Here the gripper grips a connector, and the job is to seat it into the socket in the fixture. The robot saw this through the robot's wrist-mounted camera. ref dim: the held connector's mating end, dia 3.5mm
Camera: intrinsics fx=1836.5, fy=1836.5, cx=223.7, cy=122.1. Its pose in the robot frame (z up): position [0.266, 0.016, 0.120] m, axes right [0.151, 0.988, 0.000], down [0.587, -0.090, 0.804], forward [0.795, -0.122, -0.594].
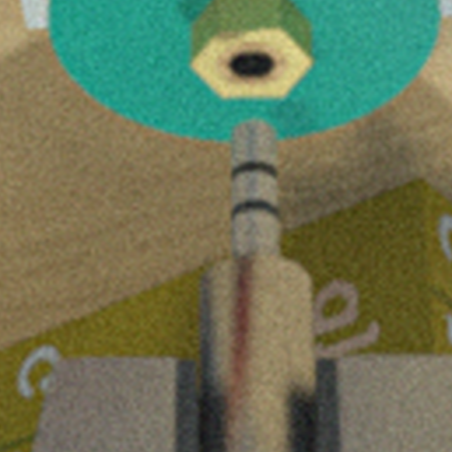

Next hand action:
It's lined up and straight, so guide it straight in.
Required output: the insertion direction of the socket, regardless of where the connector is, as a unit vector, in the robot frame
[0.00, 0.00, -1.00]
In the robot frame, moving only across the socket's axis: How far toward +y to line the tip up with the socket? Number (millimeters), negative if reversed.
-0.1
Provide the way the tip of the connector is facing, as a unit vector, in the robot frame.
[-0.01, 0.00, -1.00]
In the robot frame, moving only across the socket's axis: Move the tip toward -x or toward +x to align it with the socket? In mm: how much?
0.0 mm
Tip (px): (253, 129)
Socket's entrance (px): (251, 64)
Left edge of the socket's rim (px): (227, 64)
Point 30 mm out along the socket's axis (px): (255, 401)
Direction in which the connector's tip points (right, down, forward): [0.00, -0.81, 0.59]
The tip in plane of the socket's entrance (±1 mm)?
No
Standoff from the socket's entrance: 6.4 mm
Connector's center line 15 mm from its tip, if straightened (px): (255, 295)
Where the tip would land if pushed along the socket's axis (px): (252, 64)
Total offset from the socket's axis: 0.1 mm
